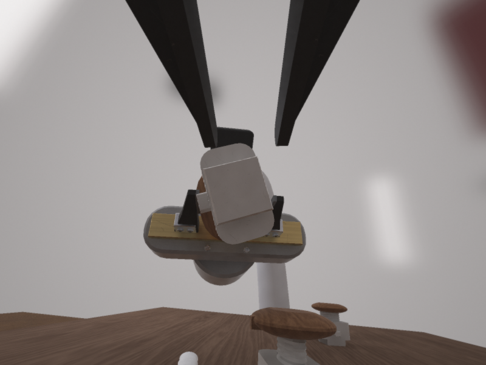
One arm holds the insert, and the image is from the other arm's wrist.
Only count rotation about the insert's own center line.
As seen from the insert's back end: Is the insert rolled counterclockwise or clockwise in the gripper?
clockwise
